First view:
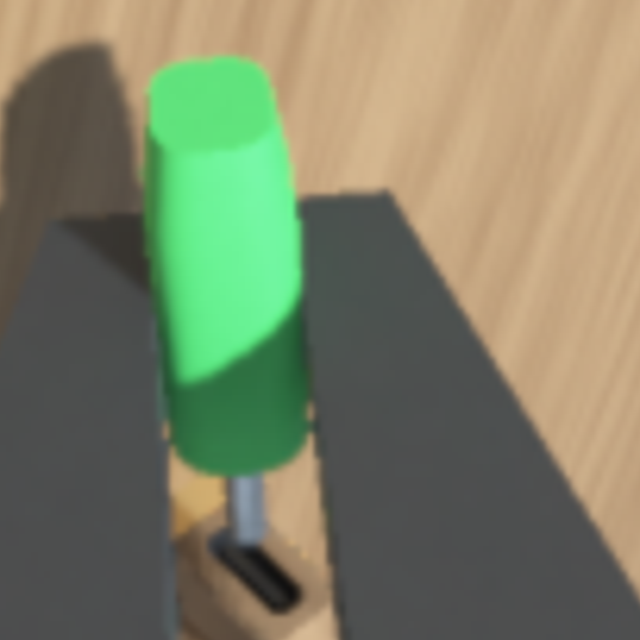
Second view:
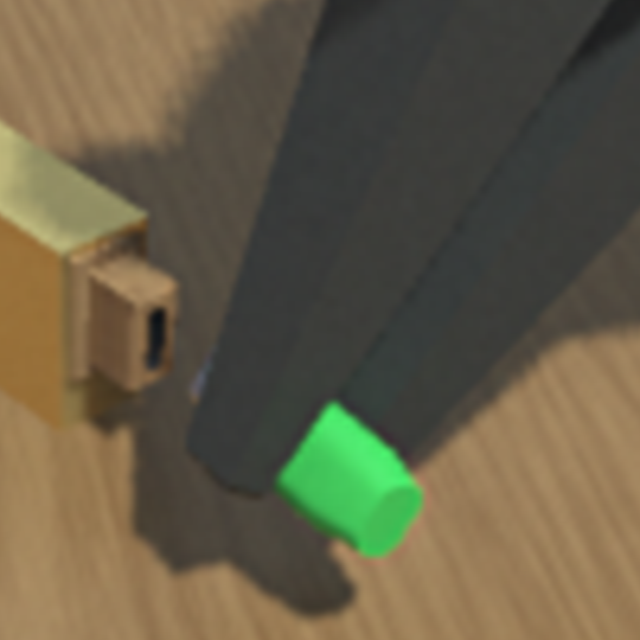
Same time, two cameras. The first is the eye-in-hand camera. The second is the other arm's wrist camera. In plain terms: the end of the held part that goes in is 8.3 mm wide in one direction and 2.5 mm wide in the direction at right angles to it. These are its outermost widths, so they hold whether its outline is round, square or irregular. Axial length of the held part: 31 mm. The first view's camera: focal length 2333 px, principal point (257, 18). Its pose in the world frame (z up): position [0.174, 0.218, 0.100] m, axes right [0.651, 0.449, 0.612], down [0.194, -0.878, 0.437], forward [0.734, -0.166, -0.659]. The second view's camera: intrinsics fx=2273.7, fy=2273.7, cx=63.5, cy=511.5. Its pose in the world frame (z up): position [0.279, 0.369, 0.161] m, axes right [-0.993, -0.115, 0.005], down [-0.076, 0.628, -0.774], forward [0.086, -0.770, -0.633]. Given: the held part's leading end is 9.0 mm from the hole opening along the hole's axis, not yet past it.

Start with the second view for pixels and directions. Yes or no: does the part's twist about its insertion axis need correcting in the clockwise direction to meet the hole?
No
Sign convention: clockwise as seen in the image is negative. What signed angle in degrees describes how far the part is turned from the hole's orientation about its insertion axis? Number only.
-34
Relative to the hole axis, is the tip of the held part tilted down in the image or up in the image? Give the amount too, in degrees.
5 degrees up
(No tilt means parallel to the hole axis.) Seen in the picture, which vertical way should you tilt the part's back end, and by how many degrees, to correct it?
Up, 5°
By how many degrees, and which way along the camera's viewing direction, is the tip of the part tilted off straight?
5° away from the camera
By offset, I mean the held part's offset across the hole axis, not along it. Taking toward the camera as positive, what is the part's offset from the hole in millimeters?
0.9 mm
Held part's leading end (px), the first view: (245, 495)
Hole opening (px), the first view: (254, 569)
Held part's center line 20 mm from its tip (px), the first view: (224, 257)
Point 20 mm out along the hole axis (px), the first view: (202, 369)
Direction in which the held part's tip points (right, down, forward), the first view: [0.06, 0.81, 0.59]
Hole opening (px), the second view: (155, 339)
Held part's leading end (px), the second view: (210, 366)
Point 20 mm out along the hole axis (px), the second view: (279, 423)
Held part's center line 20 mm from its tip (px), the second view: (321, 462)
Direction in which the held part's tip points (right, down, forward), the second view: [-0.53, -0.54, 0.65]
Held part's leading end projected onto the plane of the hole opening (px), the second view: (155, 329)
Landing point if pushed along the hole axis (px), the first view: (267, 581)
